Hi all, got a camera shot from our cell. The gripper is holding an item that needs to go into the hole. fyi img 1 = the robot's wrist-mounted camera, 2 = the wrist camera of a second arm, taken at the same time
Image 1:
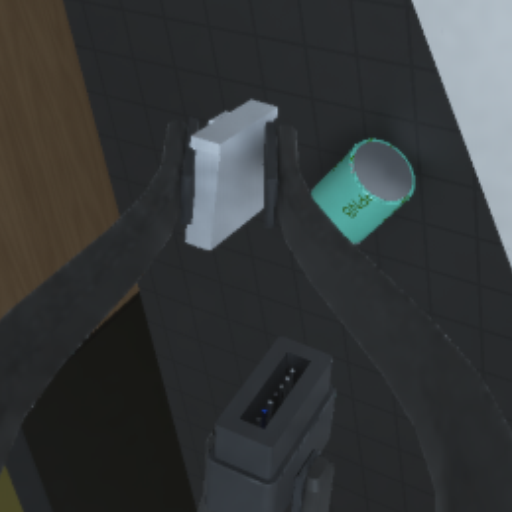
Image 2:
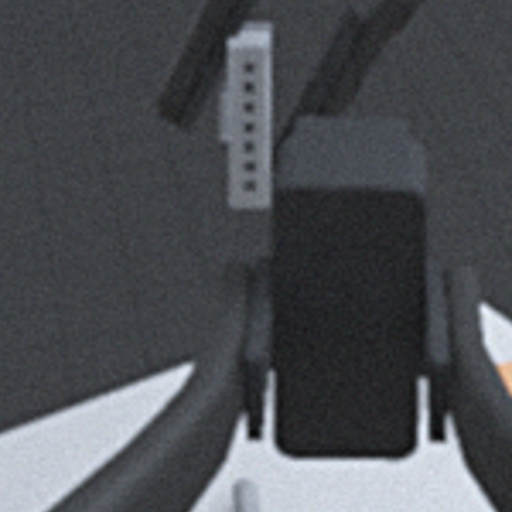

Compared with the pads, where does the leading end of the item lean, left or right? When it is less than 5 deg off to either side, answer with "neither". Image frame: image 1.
neither
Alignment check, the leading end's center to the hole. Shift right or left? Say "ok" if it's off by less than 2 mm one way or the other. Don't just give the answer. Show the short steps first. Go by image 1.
Leading end at [225, 226], hole at [276, 389]
Gap along the axis ≈ 35.5 mm
Pushed straight in, it lands at [219, 365]
Its miss has a component of 58.5 px left
Scale that way ≈ 5.04 px/mm
Offset = 58.5 / 5.04 = 11.6 mm
Final answer: right
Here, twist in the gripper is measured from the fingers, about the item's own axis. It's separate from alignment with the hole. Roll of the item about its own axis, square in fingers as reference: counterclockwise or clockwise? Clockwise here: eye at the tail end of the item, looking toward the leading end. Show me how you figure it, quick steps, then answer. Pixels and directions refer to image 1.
Across its leading end, its midline runs from [213, 222] to [237, 230]
Square in the fingers, that would run from [211, 224] to [239, 227]
So it's rolled about 27° clockwise
Final answer: clockwise
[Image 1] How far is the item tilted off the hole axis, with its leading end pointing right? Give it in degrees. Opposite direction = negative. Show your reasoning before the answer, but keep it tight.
Leading end at [225, 226]
20 mm back along its center line: [236, 124]
If it were straight, that would be at [229, 134]
The difference has a component of 5.1 px right
At about 5.81 px/mm, that's 5.1 / 5.81 = 0.9 mm
Its tail end leans asin(0.9 / 20) = 3° that way, so its leading end points left
Final answer: -3
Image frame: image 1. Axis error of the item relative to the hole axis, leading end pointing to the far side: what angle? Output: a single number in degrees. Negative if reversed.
-11
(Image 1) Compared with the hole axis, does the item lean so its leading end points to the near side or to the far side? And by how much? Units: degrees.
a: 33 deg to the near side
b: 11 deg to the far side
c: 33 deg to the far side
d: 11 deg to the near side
d
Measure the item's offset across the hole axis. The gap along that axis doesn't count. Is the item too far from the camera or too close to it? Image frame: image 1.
Too far from the camera, by 5.6 mm.
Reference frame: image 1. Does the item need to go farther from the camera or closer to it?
Closer to the camera, by 5.6 mm.
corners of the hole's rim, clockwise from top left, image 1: [287, 351], [311, 361], [264, 429], [239, 418]
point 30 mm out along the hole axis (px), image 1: [286, 273]
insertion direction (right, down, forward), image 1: [-0.08, 0.79, 0.60]
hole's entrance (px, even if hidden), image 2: [349, 237]
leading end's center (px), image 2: [249, 127]
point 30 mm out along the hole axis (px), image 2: [351, 144]
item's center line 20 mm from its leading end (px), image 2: [250, 105]
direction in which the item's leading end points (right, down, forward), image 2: [0.10, 0.30, -0.95]
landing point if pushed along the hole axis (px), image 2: [233, 236]
